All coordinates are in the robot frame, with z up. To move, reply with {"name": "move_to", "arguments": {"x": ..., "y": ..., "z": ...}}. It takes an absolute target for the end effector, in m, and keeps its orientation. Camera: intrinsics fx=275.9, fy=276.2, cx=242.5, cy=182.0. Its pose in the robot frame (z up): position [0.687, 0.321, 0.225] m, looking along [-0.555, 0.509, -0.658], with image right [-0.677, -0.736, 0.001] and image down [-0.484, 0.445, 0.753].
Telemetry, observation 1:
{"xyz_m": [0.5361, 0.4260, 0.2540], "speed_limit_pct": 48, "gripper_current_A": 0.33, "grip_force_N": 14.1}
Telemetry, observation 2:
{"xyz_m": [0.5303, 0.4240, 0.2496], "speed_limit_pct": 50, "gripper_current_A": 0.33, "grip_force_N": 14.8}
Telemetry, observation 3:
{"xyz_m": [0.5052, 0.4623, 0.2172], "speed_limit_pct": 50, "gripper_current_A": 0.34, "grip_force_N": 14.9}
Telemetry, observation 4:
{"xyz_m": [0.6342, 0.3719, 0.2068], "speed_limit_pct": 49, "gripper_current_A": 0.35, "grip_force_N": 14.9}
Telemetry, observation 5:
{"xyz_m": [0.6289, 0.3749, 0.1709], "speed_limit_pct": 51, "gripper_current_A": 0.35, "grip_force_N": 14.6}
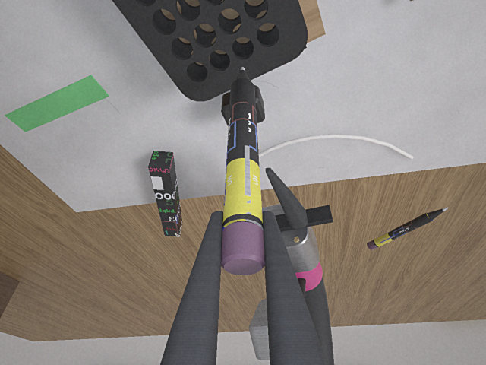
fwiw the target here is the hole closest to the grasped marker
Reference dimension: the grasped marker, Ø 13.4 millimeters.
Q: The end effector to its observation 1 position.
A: {"name": "move_to", "arguments": {"x": 0.5361, "y": 0.4260, "z": 0.2540}}
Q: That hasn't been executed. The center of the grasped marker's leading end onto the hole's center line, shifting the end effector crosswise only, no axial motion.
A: {"name": "move_to", "arguments": {"x": 0.6324, "y": 0.3714, "z": 0.1709}}
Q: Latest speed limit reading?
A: 51%
